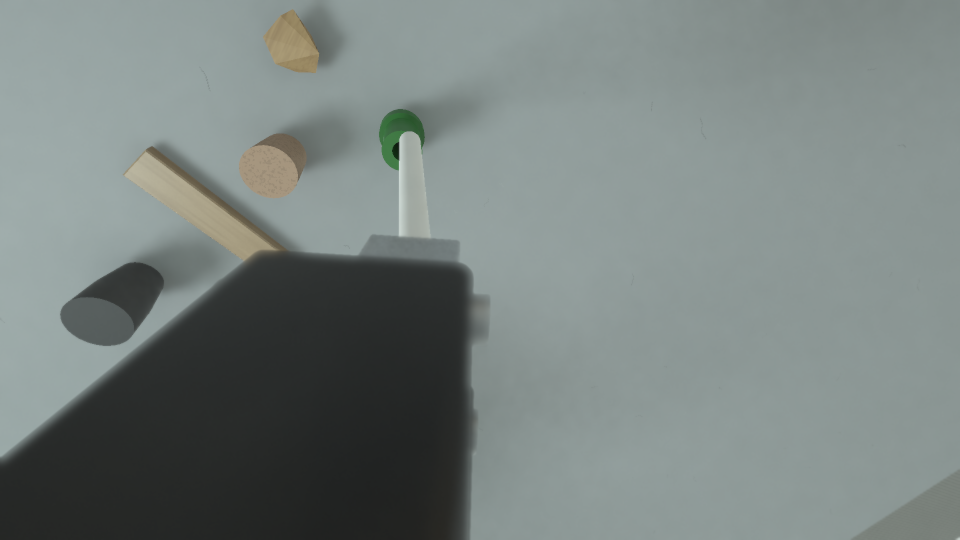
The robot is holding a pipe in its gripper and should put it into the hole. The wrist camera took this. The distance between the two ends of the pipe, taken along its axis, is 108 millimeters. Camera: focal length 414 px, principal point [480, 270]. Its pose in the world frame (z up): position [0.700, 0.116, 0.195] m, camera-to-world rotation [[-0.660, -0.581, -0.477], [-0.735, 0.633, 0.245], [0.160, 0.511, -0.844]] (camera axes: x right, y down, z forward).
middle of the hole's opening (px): [402, 151]
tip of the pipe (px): [409, 141]
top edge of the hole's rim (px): [401, 141]
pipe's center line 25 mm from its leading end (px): [411, 170]
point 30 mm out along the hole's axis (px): [402, 176]
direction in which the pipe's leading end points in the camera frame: [-0.15, -0.60, 0.79]
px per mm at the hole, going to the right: 2.6
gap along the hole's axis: 12 mm
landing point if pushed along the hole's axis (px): [409, 133]
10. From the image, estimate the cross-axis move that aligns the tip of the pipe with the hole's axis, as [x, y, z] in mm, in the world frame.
[-2.6, 6.7, 0.0]
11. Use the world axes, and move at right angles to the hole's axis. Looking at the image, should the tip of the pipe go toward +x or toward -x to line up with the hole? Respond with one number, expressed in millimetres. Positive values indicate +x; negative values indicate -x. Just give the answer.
-3
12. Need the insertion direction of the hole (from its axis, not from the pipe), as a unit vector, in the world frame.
[0.00, 0.00, -1.00]
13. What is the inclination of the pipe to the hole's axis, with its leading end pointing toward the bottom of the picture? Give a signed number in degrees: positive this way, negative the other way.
-6
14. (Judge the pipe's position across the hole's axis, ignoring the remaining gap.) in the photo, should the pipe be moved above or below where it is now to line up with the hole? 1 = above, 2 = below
2
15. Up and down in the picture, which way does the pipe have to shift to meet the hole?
Down
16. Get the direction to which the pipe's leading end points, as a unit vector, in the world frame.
[0.07, -0.08, -0.99]
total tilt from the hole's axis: 6°
